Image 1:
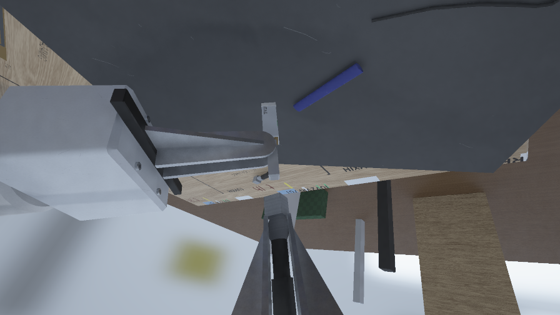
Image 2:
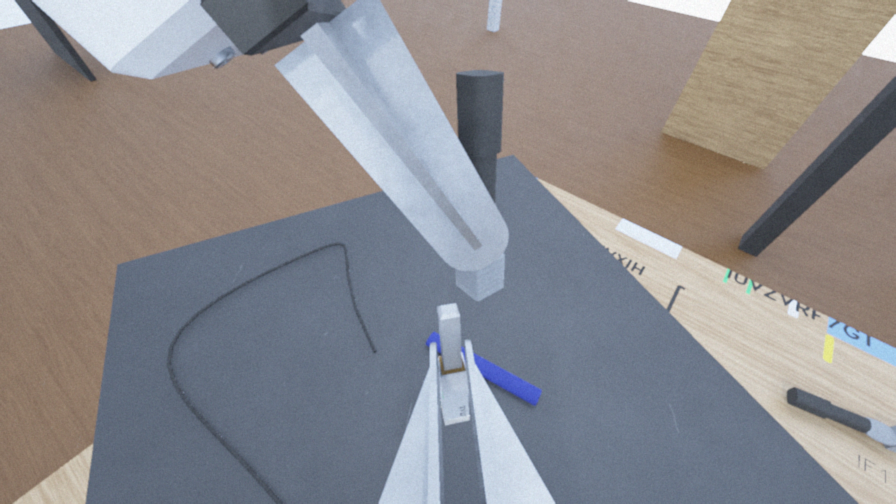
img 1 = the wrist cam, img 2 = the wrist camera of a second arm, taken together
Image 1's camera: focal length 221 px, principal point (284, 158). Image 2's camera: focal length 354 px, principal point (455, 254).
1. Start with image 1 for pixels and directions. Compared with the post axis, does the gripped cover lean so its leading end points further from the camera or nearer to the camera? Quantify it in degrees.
0°

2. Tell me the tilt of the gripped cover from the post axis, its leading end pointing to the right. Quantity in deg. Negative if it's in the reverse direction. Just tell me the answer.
0

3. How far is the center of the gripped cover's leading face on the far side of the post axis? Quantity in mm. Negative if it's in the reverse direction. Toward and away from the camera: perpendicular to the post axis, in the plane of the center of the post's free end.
12

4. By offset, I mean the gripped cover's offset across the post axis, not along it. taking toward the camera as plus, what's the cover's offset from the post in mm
-12 mm

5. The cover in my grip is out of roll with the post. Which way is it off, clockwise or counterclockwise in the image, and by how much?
Counterclockwise, by 26°.

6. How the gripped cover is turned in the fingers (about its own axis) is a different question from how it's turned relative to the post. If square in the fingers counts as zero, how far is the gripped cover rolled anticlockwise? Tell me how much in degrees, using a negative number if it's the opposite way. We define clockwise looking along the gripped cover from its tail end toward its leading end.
26
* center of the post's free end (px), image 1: (274, 178)
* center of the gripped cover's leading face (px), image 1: (275, 197)
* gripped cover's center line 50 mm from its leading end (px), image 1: (282, 277)
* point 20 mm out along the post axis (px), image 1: (276, 206)
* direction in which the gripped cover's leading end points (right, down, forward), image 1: [-0.10, -0.84, 0.53]
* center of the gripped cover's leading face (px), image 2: (479, 286)
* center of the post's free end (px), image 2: (448, 309)
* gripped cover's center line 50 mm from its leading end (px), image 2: (479, 152)
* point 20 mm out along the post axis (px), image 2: (445, 266)
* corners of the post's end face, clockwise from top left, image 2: (440, 305), (453, 303), (456, 312), (442, 314)
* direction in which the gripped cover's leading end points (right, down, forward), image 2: [0.04, 0.83, 0.56]
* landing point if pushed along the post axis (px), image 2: (479, 303)
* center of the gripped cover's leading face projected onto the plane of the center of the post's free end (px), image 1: (274, 186)
